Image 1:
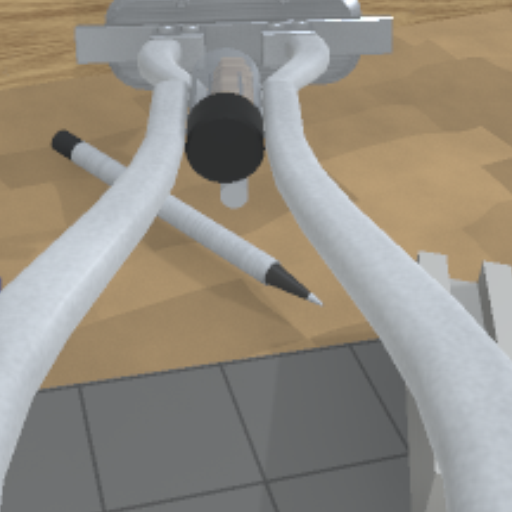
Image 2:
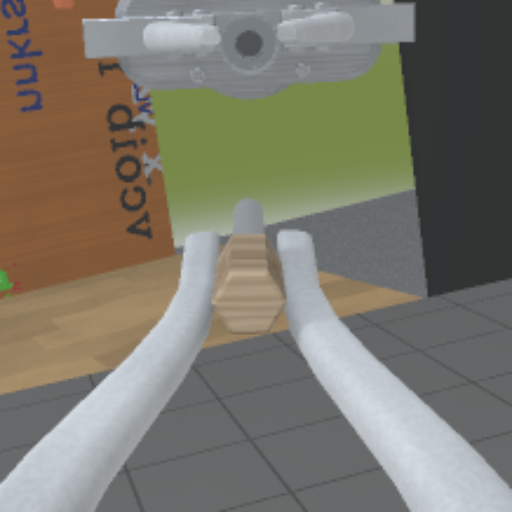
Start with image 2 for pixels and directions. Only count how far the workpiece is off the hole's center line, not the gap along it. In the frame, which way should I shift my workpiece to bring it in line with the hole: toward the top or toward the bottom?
top
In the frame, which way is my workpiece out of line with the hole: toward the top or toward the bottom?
bottom
